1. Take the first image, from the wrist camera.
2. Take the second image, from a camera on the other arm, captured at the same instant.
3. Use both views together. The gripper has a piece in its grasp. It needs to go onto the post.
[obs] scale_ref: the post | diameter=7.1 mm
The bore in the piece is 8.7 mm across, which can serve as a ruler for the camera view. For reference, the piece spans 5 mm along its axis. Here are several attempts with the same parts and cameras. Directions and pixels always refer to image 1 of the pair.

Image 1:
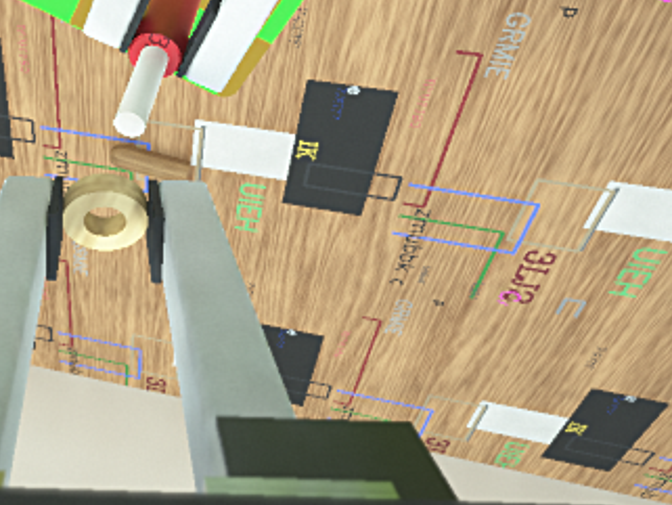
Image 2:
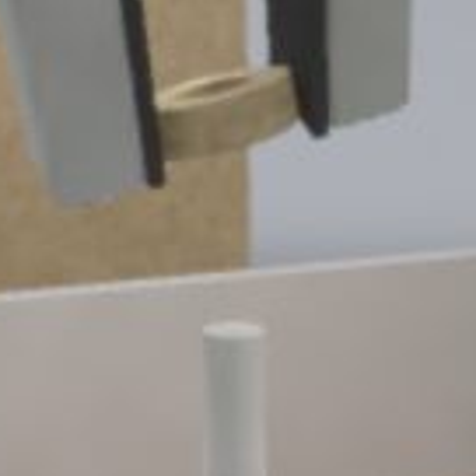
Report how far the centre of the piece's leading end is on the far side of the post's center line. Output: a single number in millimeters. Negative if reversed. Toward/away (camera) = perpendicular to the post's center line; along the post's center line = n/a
3.4
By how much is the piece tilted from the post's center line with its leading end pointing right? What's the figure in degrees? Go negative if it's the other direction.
-13
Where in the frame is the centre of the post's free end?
(129, 124)
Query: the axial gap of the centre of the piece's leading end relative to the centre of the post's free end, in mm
21.1

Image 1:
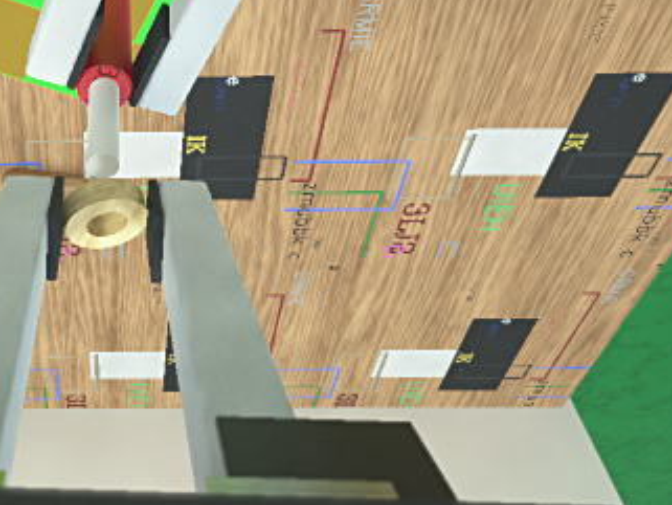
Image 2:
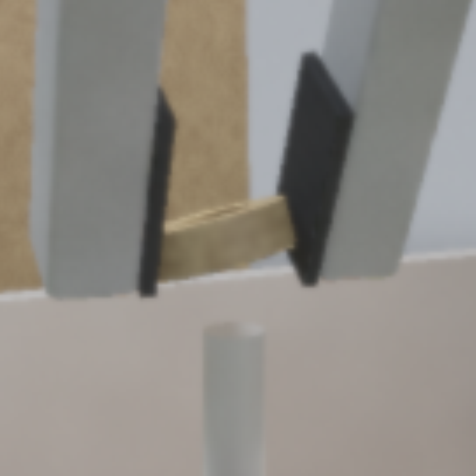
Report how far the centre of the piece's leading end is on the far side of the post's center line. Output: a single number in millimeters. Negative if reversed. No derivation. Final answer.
3.6
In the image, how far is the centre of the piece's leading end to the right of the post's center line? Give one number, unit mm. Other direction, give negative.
0.1
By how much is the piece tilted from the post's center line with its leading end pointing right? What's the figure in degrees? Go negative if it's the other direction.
-13
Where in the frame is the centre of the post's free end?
(102, 166)
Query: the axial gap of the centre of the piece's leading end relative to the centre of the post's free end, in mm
7.1

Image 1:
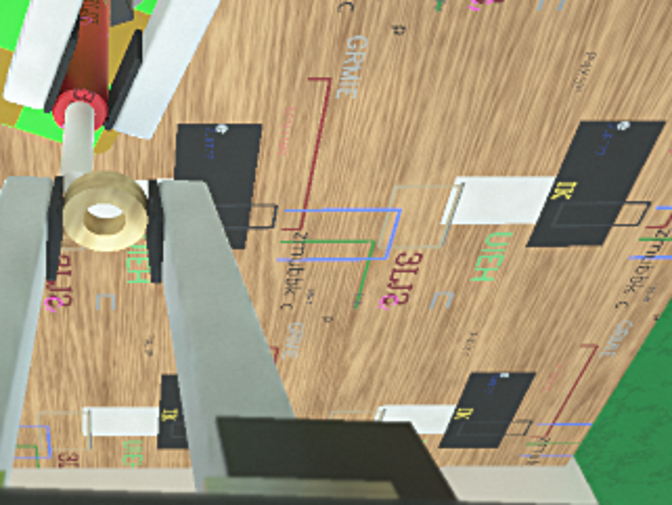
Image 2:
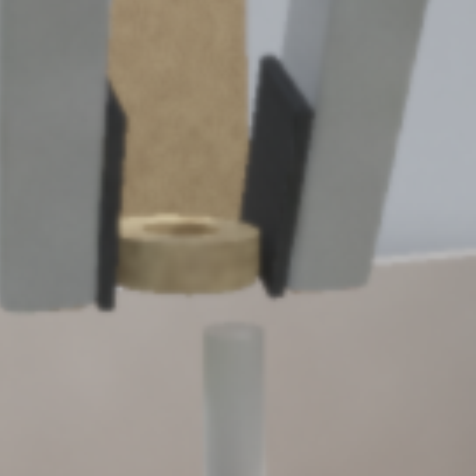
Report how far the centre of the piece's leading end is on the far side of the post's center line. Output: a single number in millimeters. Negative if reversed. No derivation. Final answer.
-1.0
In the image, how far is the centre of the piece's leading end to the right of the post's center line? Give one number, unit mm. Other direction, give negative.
6.5
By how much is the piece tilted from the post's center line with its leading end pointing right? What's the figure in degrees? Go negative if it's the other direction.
2
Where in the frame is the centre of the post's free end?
(75, 184)
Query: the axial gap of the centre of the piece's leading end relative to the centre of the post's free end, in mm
6.6

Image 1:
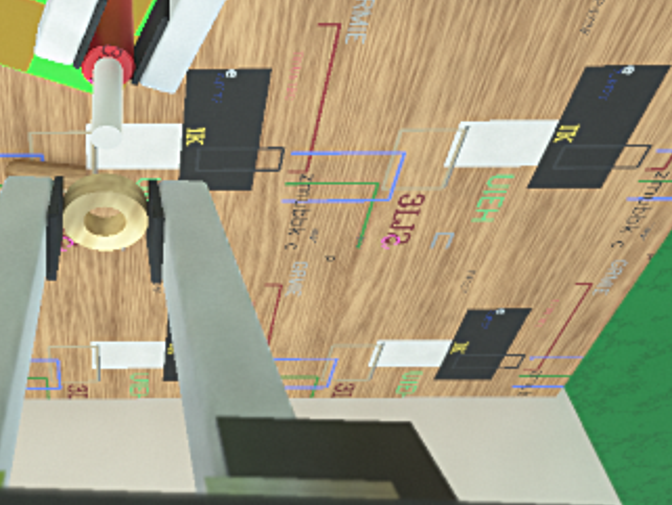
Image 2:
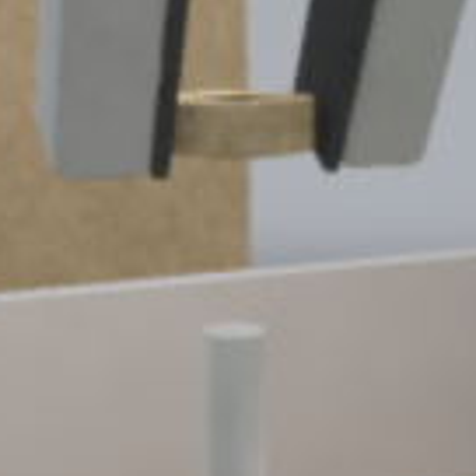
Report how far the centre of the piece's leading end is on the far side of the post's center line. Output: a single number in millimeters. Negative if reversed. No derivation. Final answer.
0.0
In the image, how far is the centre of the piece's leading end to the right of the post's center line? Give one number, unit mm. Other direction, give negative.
0.0
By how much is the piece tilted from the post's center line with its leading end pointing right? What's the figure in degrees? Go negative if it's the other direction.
0
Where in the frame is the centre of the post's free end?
(106, 137)
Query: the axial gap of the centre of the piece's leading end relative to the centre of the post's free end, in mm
20.2
